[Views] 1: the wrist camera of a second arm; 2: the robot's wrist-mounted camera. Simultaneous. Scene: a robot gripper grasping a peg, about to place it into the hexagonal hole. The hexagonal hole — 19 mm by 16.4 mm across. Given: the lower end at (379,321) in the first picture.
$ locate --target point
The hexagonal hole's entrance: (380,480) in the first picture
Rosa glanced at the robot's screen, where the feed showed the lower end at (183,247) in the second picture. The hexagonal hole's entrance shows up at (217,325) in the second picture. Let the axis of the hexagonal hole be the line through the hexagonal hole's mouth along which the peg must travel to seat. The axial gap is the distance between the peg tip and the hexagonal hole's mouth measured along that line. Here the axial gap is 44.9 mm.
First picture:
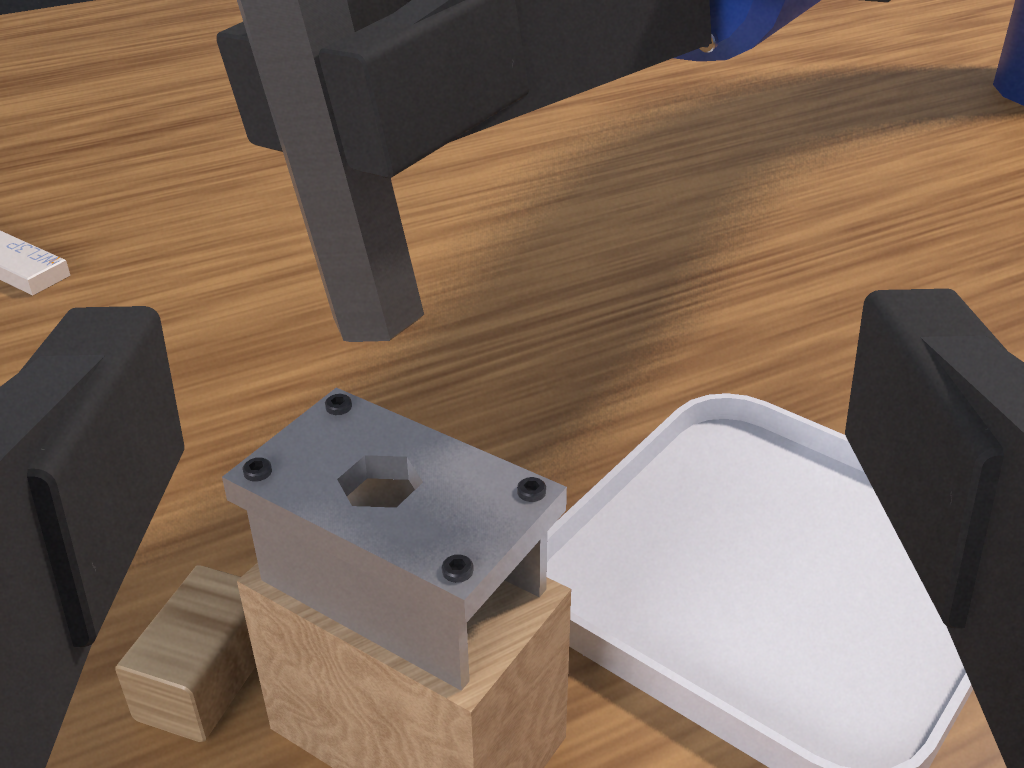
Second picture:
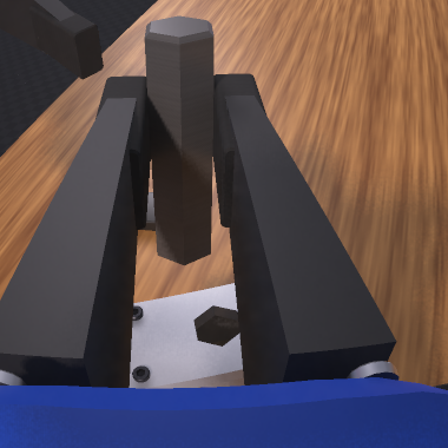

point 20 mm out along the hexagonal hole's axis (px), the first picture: (372,409)
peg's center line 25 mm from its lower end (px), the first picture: (347,204)
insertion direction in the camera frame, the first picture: [0.01, 0.79, 0.61]
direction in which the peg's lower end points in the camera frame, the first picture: [0.16, 0.80, 0.58]
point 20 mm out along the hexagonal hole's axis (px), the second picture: (211,294)
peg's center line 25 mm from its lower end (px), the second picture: (182,181)
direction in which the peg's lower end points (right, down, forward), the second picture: [0.02, 0.88, 0.48]
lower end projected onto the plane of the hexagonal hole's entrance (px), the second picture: (201,325)
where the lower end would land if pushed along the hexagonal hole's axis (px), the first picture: (396,494)
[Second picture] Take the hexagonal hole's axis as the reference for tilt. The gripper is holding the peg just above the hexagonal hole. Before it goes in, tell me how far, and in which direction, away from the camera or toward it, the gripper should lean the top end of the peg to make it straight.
4 degrees, toward the camera
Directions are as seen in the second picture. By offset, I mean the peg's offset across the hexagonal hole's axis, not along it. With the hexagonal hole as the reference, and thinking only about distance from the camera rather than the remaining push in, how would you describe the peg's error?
Further from the camera than the target
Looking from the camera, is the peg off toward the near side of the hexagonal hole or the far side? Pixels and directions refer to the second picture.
Far side
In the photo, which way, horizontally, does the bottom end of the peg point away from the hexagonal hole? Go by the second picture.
Left
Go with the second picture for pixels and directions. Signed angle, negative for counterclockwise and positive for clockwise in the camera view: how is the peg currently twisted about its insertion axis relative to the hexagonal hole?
7°
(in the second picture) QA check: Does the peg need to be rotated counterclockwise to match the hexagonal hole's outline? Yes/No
Yes
